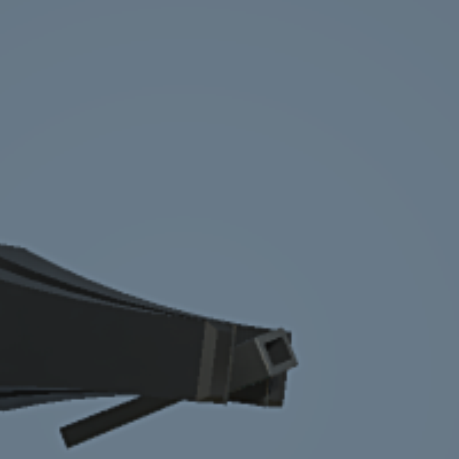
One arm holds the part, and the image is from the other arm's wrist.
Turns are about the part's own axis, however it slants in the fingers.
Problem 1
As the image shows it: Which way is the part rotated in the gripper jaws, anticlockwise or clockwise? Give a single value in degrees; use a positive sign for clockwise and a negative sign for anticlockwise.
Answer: -18
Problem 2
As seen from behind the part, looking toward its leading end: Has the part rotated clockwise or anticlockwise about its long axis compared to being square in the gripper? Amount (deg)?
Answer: 18° clockwise
